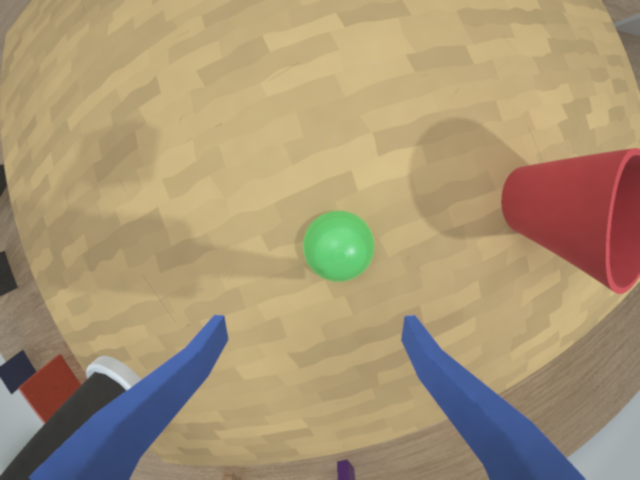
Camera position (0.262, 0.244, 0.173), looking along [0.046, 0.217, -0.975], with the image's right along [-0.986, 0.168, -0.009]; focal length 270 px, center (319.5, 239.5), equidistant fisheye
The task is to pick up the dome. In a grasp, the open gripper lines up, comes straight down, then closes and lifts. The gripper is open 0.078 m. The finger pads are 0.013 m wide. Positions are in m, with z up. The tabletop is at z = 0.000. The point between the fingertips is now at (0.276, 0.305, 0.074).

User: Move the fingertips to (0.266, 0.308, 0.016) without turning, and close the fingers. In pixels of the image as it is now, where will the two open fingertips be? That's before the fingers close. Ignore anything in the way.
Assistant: (272, 284) and (394, 283)

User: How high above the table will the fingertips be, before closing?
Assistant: 0.016 m

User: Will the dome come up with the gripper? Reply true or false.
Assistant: false

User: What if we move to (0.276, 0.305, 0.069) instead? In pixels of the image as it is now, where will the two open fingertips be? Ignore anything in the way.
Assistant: (230, 322) and (399, 323)

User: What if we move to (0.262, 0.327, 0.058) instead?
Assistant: (273, 346) and (421, 342)

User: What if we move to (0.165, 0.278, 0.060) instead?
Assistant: (458, 222) and (562, 225)

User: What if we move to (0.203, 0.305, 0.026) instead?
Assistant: (372, 269) and (485, 265)
